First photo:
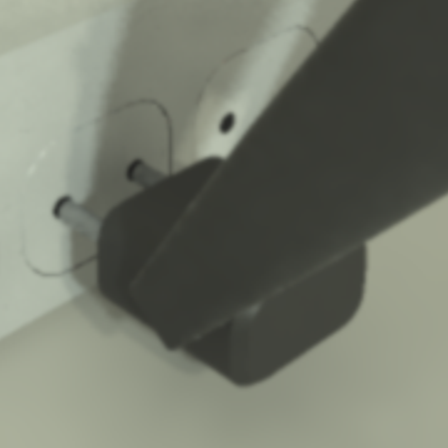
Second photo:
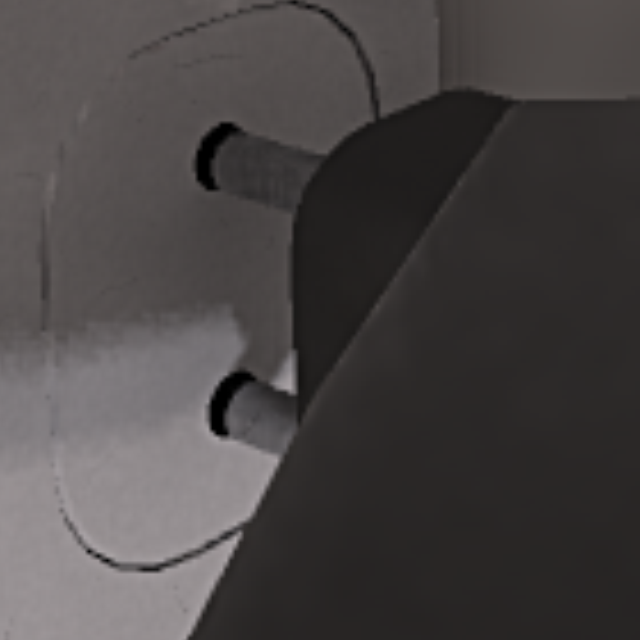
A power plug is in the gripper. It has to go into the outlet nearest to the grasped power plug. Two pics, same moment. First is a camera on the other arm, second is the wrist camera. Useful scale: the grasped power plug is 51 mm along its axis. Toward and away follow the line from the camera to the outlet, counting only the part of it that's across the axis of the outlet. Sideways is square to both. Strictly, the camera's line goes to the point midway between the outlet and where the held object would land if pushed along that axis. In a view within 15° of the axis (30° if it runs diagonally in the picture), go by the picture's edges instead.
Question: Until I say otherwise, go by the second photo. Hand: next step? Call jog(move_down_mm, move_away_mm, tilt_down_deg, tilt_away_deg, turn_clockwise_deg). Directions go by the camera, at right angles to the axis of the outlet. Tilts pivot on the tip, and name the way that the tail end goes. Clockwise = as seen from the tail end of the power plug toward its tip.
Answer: jog(-0.1, 0.0, 0, 0, 0)
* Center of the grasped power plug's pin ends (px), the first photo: [103, 190]
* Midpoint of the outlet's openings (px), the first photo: [99, 188]
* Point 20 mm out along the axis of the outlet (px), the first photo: [172, 231]
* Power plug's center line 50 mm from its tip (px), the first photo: [302, 307]
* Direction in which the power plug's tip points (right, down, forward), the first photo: [-0.65, -0.36, 0.67]
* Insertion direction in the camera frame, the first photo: [-0.65, -0.35, 0.67]
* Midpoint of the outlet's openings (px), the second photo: [227, 281]
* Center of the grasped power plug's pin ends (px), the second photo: [237, 286]
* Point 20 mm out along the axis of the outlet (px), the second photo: [433, 354]
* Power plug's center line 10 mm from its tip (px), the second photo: [338, 321]
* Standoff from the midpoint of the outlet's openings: 0.0010 m
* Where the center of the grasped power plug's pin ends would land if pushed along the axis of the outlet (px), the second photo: [227, 282]
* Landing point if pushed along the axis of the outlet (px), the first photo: [99, 188]
